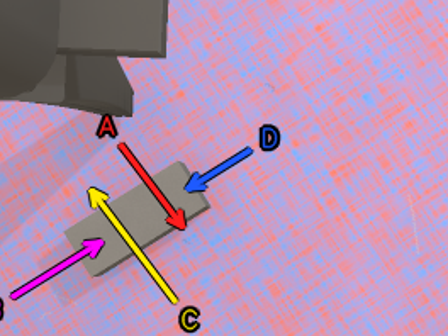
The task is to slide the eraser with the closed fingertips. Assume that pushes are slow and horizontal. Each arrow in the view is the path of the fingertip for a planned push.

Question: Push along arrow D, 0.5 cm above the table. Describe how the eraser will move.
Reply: It slides along with almost no turn.
